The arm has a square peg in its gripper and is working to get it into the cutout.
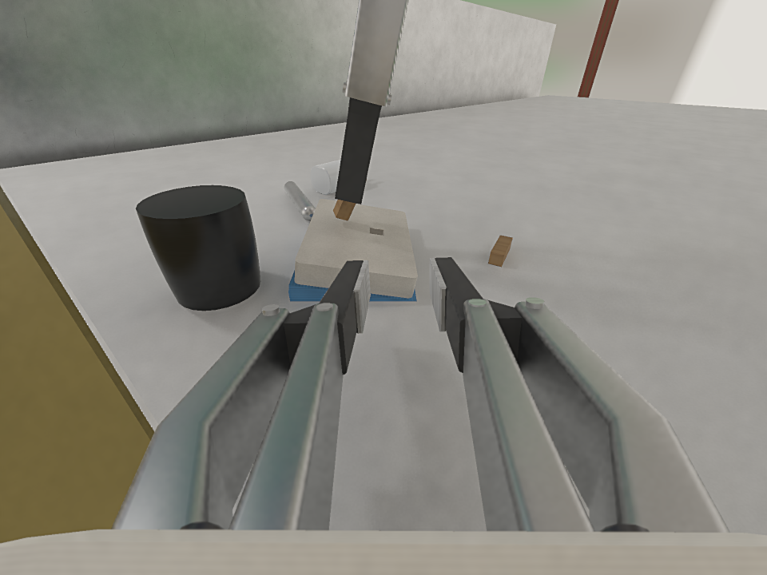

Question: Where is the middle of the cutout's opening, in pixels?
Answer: [376, 231]
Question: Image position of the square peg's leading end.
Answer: [340, 216]
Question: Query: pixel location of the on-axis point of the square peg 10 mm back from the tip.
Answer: [345, 203]
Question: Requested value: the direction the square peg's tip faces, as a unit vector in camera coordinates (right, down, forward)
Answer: [-0.44, 0.74, 0.51]
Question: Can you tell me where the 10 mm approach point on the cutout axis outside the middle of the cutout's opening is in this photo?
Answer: [379, 217]
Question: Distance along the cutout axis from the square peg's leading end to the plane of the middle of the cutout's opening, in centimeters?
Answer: 0.43 cm
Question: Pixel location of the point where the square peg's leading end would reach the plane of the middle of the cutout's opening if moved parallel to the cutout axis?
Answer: [339, 222]
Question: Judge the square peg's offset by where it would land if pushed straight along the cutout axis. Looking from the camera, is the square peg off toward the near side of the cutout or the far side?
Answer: Far side
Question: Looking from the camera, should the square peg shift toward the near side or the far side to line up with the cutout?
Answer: Near side
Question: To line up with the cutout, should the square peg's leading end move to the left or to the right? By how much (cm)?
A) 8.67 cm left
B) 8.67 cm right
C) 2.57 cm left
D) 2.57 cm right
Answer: D
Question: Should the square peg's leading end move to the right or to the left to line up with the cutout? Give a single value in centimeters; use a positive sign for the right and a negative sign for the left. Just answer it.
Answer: 2.57
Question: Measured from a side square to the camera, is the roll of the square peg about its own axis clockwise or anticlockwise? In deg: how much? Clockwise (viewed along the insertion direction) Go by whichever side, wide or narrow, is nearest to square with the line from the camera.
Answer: Unclear from this view: probably between 20 degrees anticlockwise and 54 degrees anticlockwise. I'd look again from closer, or from another side.
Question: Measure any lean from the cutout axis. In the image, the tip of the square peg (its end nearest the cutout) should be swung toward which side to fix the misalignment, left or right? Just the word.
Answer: right
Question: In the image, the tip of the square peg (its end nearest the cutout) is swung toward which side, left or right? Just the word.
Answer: left
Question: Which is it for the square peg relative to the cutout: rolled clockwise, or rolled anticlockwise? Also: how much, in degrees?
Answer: Can't tell exactly from this view: probably between 3 degrees clockwise and 31 degrees anticlockwise. A closer look or another angle would help.
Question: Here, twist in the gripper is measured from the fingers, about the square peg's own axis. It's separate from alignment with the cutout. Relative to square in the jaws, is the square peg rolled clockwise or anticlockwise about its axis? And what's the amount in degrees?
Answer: Can't tell exactly from this view: probably between 7 degrees clockwise and 27 degrees anticlockwise. I'd look again from closer, or from another side.
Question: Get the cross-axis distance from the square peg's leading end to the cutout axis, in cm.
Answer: 2.62
